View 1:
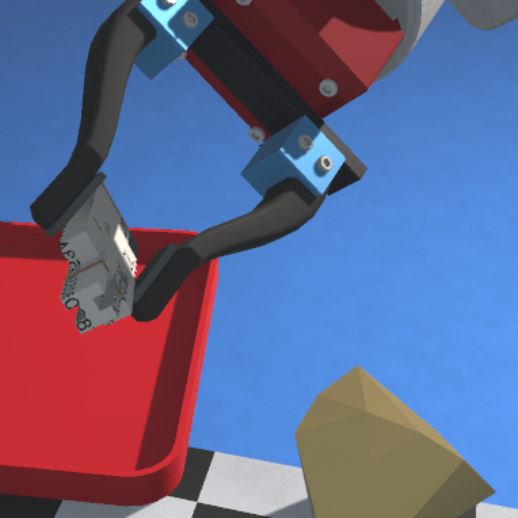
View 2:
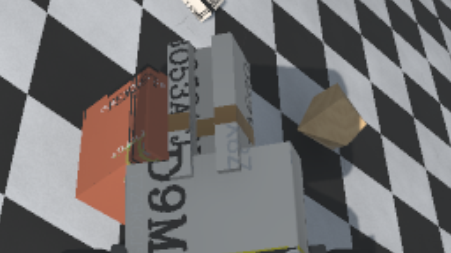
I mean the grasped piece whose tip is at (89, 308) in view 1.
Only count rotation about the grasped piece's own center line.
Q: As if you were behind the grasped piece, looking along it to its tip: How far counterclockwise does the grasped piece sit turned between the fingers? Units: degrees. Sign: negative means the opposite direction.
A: 17

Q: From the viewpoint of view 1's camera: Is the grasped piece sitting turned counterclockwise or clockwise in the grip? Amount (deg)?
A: Clockwise, 17°

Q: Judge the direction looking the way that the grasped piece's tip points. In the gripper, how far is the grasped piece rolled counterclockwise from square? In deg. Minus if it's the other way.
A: 17

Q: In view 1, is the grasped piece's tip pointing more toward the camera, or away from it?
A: Toward
